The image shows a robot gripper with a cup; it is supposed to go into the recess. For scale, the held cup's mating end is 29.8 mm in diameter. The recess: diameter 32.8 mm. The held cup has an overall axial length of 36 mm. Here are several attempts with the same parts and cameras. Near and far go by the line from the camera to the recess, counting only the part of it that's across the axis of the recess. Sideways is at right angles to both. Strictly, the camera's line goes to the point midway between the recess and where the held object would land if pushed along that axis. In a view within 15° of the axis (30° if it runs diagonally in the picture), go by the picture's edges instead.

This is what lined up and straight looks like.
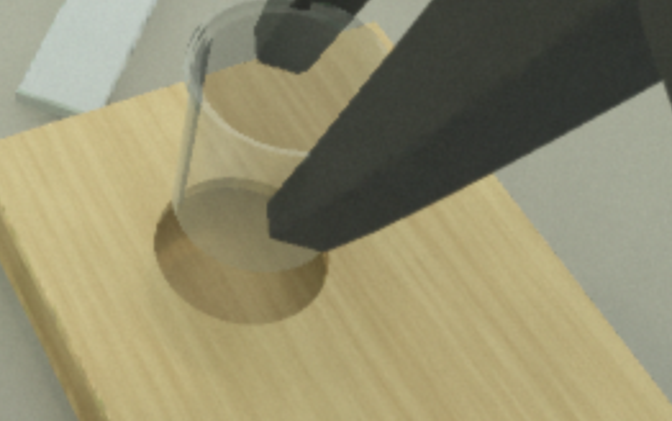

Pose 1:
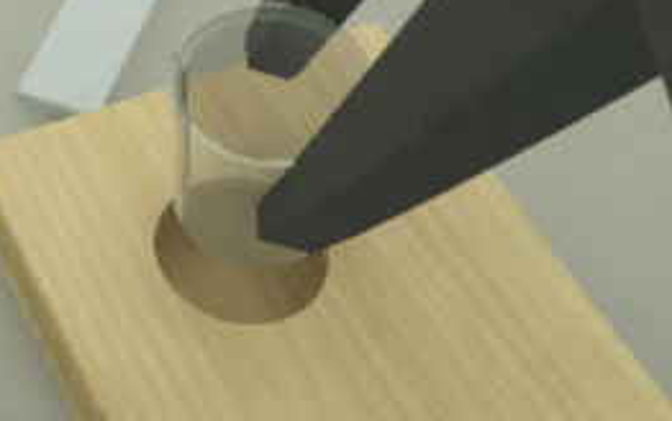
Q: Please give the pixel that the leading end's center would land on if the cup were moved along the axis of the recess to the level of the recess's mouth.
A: (247, 223)
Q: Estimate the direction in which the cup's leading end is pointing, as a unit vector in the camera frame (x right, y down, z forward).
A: [0.05, 0.60, 0.80]

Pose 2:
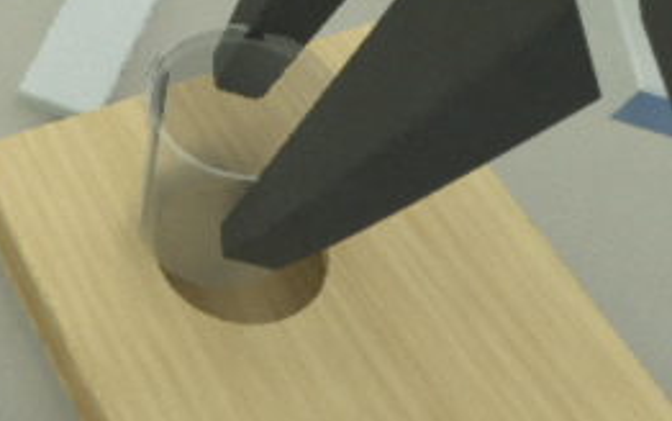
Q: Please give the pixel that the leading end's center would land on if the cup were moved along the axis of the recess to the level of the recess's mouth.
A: (213, 222)
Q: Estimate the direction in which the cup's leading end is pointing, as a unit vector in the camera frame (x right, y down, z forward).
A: [-0.04, 0.64, 0.77]

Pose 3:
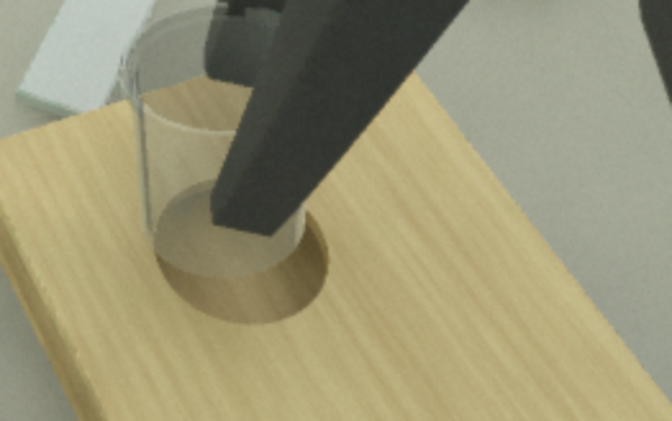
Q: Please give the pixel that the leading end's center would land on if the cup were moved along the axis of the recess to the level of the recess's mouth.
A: (214, 245)
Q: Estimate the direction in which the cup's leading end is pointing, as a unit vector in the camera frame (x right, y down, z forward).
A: [0.09, 0.76, 0.65]

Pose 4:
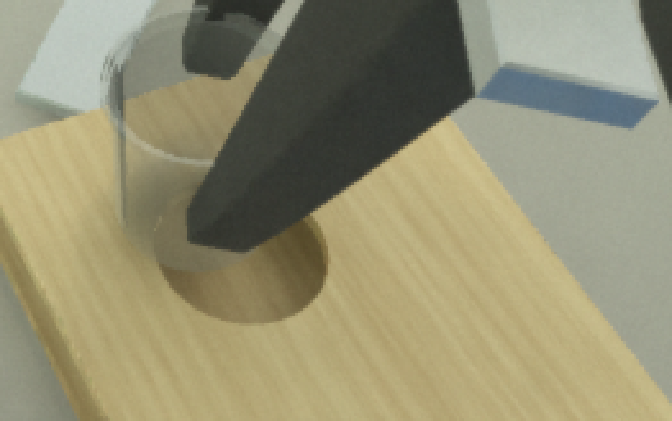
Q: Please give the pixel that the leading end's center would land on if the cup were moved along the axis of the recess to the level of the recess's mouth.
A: (191, 217)
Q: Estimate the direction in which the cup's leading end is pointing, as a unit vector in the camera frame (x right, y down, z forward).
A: [0.06, 0.63, 0.78]

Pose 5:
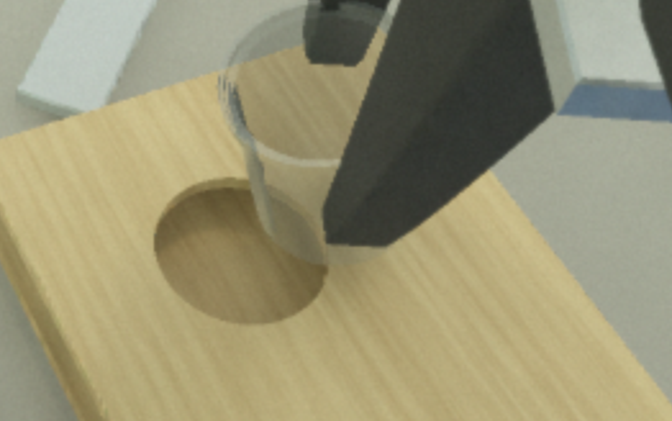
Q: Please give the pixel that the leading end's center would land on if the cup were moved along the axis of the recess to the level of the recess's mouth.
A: (324, 228)
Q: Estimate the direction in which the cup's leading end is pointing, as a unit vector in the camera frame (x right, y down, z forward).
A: [0.24, 0.58, 0.78]

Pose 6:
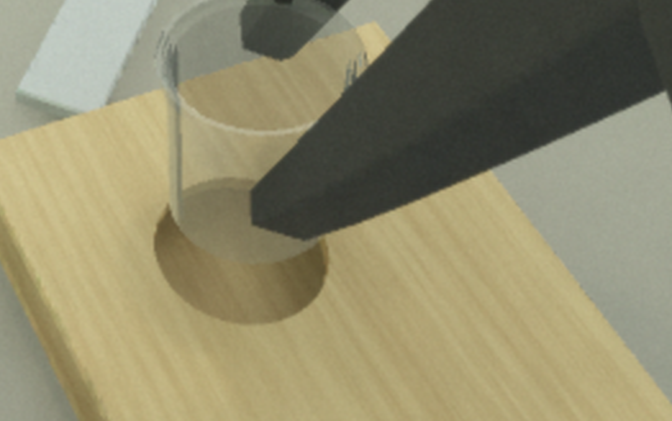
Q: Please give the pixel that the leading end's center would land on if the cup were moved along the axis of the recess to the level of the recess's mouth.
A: (240, 237)
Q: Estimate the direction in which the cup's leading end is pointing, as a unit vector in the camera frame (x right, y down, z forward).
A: [0.07, 0.69, 0.72]

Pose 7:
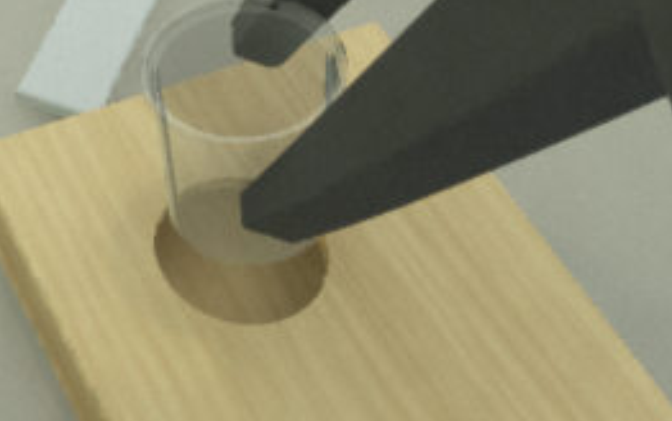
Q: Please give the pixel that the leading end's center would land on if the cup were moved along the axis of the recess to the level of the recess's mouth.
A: (241, 228)
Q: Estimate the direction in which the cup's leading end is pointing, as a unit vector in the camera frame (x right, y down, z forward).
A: [0.14, 0.68, 0.72]
